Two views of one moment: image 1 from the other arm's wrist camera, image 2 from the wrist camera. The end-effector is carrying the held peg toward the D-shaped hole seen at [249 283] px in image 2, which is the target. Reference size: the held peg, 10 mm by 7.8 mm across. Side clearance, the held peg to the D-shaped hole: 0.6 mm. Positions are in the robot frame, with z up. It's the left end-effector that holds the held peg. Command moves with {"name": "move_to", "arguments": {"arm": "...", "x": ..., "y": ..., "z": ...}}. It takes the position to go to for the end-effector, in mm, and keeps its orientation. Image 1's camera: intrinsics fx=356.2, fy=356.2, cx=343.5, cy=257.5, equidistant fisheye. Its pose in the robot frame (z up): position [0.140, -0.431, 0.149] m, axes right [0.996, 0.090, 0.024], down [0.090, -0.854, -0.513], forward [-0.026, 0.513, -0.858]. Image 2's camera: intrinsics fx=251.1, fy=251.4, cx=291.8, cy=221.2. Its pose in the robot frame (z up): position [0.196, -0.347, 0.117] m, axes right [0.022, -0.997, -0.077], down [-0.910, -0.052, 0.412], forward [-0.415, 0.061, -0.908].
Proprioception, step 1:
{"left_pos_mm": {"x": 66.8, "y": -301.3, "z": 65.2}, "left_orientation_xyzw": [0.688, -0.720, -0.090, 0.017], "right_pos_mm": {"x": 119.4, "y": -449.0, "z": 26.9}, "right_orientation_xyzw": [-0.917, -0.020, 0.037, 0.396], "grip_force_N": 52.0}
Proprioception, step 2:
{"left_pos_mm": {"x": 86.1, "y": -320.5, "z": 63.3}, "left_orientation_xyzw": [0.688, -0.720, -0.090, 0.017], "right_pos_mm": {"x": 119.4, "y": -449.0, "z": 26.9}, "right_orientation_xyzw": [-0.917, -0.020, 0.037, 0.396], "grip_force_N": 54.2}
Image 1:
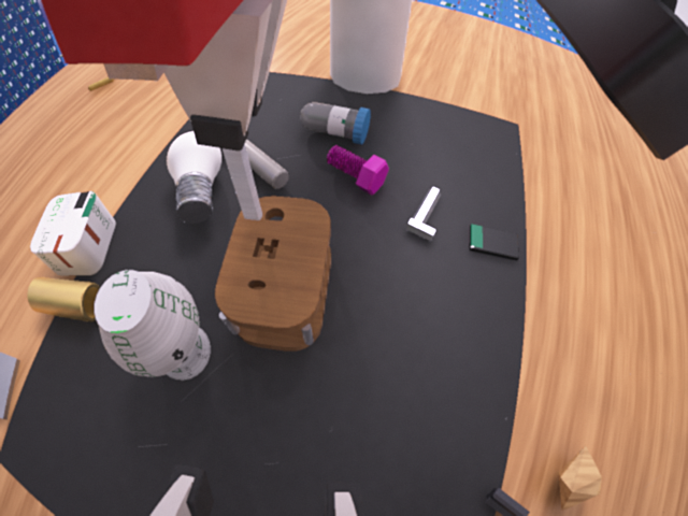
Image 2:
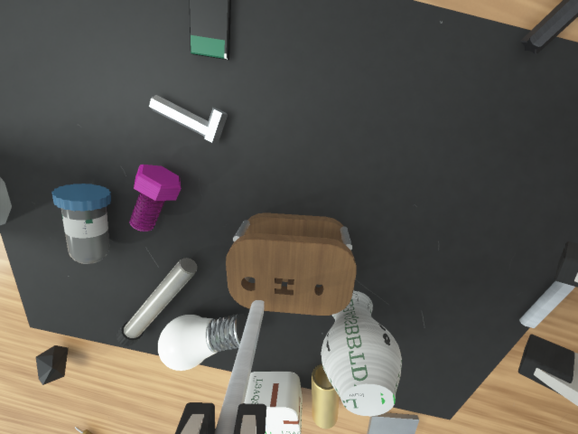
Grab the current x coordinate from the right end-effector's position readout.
119.4 mm
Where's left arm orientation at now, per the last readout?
[0.688, -0.720, -0.090, 0.017]
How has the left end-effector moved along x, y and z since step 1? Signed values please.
{"x": 19.3, "y": -19.2, "z": -1.9}
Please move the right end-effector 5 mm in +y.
{"name": "move_to", "arguments": {"arm": "right", "x": 119.4, "y": -444.0, "z": 26.9}}
